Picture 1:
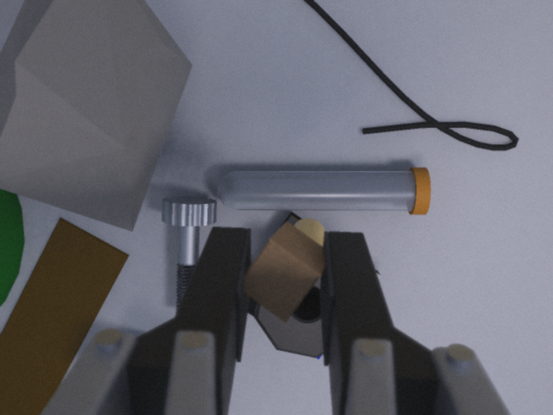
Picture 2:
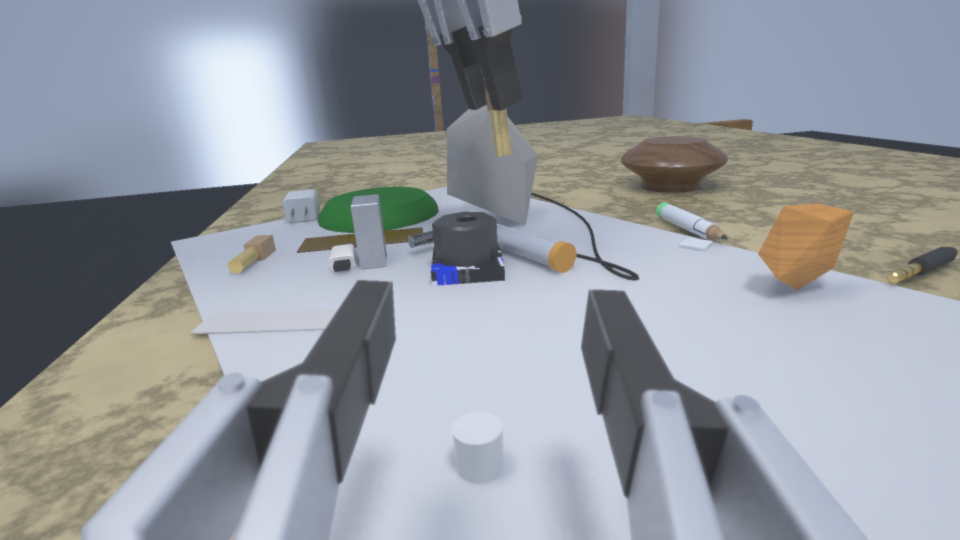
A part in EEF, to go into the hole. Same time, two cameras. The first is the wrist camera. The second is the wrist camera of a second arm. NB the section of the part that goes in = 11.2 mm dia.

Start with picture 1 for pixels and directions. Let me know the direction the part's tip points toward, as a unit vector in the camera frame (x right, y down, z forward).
[0.18, -0.14, 0.97]
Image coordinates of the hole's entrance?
(307, 304)
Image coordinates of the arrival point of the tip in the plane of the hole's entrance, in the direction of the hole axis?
(305, 215)
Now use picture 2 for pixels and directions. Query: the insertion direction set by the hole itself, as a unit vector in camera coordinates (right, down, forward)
[0.06, 0.93, 0.36]
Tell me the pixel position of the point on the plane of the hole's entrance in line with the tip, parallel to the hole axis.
(506, 207)
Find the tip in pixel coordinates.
(504, 155)
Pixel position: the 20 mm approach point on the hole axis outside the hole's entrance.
(464, 189)
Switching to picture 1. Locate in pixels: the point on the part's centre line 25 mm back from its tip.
(297, 251)
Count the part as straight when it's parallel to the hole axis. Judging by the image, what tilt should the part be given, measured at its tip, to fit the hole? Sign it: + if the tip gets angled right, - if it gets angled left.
-9°
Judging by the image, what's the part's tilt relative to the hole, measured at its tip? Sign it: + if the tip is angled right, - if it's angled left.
9°
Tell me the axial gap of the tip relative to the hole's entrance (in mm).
37
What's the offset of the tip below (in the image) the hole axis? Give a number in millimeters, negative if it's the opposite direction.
-36
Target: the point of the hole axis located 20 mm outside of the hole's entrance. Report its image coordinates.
(309, 322)
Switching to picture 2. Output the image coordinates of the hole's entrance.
(466, 218)
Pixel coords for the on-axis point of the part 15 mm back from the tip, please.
(501, 133)
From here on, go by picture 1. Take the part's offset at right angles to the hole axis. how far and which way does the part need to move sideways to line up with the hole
1 mm right
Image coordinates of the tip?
(308, 235)
